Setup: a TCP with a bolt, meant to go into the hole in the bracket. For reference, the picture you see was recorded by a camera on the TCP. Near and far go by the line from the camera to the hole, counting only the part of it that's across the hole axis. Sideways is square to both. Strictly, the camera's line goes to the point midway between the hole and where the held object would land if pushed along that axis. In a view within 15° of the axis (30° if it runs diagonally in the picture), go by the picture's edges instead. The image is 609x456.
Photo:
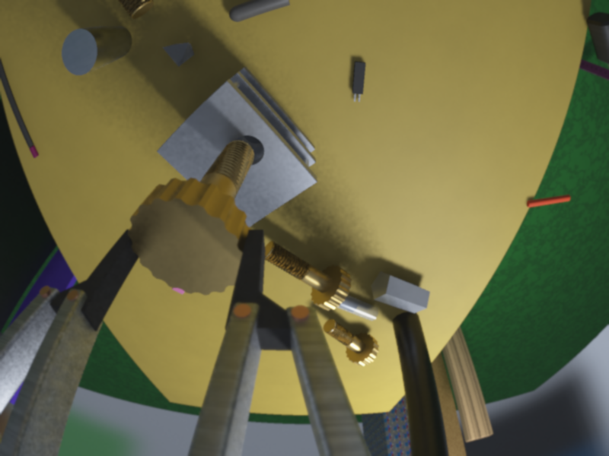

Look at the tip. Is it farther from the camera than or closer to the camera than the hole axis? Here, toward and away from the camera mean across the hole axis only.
Farther

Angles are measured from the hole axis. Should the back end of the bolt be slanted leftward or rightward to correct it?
It should be slanted rightward.

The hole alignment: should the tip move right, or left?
Right

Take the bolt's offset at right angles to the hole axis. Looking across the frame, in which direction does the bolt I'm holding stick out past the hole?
To the left.

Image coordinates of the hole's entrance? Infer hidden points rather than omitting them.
(247, 150)

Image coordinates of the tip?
(239, 154)

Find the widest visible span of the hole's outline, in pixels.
33

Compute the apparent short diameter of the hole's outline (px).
30

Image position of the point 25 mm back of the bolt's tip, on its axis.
(228, 171)

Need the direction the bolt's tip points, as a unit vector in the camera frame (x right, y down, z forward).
[0.06, -0.60, 0.80]

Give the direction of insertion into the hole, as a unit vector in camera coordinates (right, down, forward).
[0.00, -0.62, 0.78]

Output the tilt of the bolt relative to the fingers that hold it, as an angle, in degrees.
4

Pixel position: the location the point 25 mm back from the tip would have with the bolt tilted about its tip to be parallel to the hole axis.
(230, 173)

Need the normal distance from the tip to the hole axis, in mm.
5
